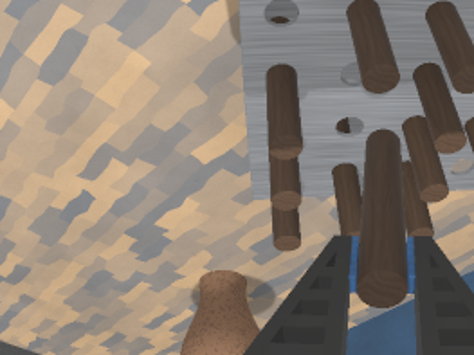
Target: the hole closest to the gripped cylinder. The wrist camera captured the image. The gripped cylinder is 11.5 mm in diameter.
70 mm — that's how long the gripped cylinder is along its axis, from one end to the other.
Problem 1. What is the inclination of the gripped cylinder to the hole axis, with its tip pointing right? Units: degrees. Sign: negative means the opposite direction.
6

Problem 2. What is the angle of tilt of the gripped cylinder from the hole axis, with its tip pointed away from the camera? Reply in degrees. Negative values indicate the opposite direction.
21

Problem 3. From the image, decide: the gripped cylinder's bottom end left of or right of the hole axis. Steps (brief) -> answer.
Tip at x=383, y=144, hole at x=355, y=74
Gap along the axis ≈ 39.8 mm
Pushed straight in, it lands at x=365, y=69
Its miss has a component of 10.8 px right
Scale that way ≈ 2.65 px/mm
Offset = 10.8 / 2.65 = 4.1 mm
Final answer: Right

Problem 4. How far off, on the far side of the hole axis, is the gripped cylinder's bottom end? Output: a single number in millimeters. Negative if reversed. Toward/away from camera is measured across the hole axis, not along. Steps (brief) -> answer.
Tip at x=383, y=144, hole at x=355, y=74
Gap along the axis ≈ 39.8 mm
Pushed straight in, it lands at x=365, y=69
Its miss has a component of 2.5 px towards the camera
Scale that way ≈ 2.01 px/mm
Offset = 2.5 / 2.01 = 1.2 mm
Final answer: -1.2

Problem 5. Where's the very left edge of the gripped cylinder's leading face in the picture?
x=366, y=147

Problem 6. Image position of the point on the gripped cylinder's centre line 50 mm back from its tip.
x=382, y=235

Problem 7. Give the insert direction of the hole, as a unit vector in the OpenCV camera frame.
[-0.14, -0.82, 0.56]

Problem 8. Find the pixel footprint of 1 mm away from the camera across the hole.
2.0

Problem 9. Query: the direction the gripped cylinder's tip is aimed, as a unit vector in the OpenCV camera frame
[0.03, -0.59, 0.80]

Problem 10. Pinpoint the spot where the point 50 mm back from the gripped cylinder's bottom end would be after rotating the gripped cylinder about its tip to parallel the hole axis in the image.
x=412, y=276
